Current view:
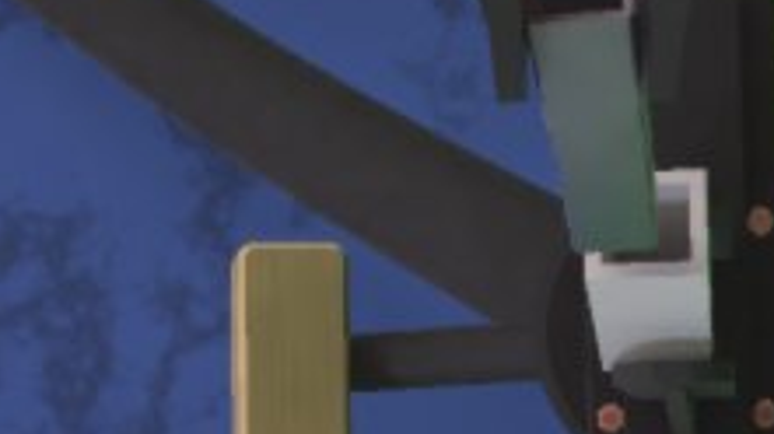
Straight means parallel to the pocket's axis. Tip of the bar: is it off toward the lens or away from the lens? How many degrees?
Away from the lens, 3.6°
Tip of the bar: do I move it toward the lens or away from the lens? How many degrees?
Toward the lens, 3.6°
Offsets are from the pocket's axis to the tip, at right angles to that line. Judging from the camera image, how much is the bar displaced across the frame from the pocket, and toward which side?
4 mm toward the left
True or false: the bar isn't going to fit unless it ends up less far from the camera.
False
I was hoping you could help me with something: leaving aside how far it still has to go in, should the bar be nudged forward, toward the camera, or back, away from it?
back
